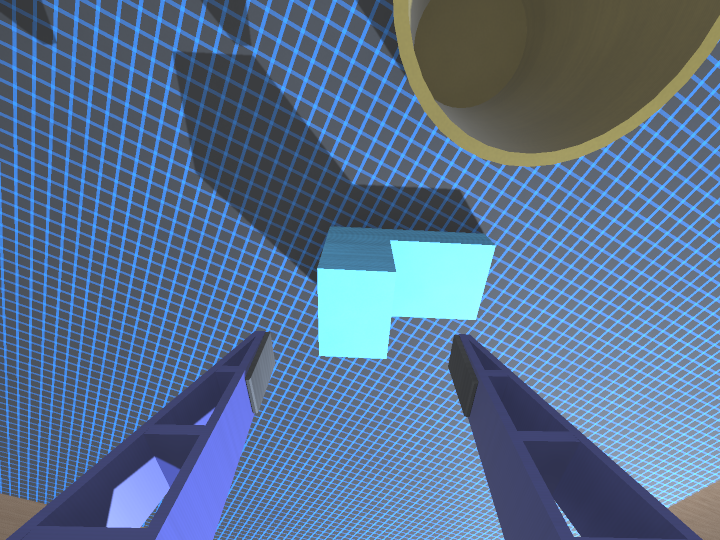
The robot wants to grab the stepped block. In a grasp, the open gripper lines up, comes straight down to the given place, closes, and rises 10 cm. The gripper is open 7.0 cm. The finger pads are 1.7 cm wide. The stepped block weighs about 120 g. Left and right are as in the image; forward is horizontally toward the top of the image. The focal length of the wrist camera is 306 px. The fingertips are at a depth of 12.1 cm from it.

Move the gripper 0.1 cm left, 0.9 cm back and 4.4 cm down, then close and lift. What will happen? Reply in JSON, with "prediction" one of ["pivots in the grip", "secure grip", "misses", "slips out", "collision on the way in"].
{"prediction": "secure grip"}

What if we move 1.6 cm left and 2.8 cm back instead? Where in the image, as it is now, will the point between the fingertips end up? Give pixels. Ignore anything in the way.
(324, 397)

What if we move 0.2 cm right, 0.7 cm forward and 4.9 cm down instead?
(365, 276)
